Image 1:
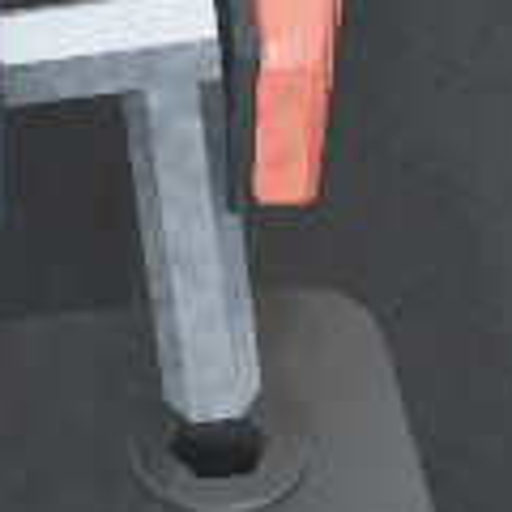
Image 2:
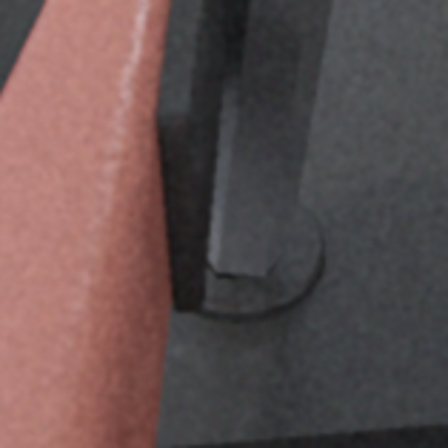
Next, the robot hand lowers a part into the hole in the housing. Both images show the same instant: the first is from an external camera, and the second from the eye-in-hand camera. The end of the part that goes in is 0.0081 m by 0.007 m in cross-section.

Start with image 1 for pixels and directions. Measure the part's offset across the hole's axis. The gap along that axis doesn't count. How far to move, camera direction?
2.6 mm toward the camera.

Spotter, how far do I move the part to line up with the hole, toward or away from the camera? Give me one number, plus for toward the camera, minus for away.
+2.6 mm

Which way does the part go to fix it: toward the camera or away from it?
Toward the camera, 2.6 mm.

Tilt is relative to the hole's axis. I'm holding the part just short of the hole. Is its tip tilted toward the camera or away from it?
Toward the camera.

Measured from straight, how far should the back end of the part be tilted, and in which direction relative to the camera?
4°, toward the camera

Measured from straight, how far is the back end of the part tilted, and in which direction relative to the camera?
4°, away from the camera

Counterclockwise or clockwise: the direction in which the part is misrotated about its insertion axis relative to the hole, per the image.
clockwise

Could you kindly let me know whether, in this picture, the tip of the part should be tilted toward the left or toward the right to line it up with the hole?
The tip should be tilted toward the left.
